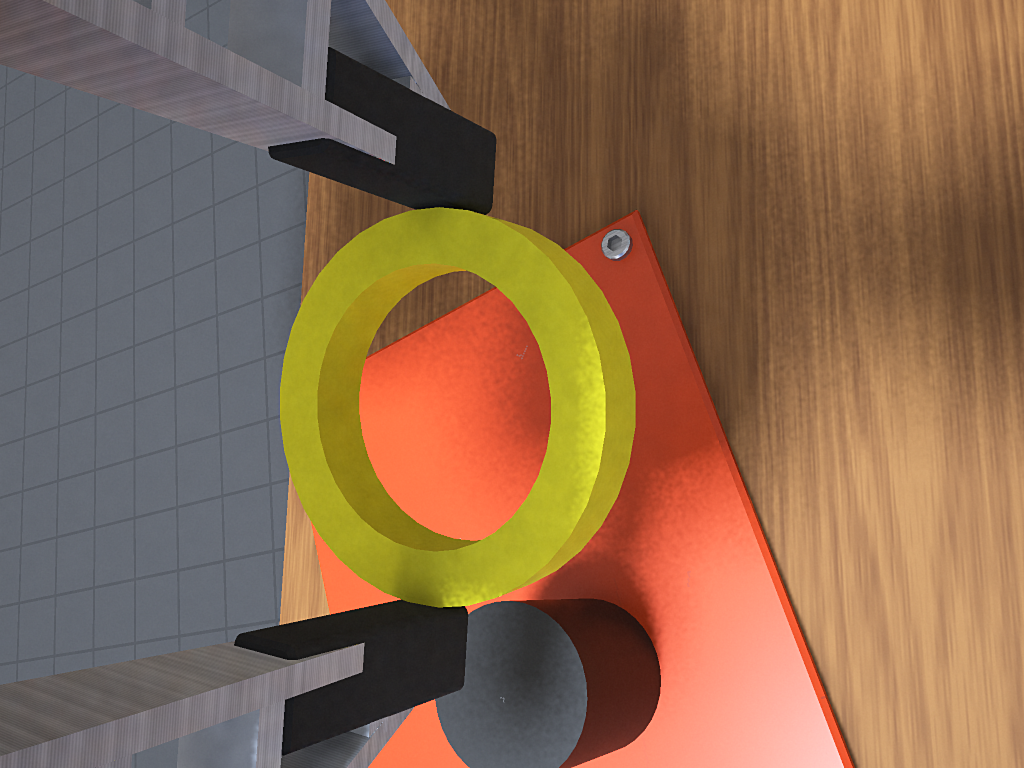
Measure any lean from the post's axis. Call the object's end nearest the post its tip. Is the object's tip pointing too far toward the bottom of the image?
No

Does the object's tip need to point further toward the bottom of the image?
Yes

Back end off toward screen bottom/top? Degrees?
Toward screen bottom, 11.2°

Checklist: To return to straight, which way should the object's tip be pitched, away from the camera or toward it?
The tip should be pitched 1.5° away from the camera.

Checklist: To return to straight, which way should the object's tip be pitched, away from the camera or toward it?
The tip should be pitched 1.5° away from the camera.

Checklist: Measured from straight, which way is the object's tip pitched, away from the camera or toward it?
The tip is pitched 1.5° toward the camera.

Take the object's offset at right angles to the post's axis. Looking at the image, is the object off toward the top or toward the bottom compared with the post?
It's off toward the top of the image.

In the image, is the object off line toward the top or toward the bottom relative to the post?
Toward the top

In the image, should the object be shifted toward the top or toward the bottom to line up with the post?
Toward the bottom

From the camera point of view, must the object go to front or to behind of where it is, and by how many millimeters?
To behind, 12 mm
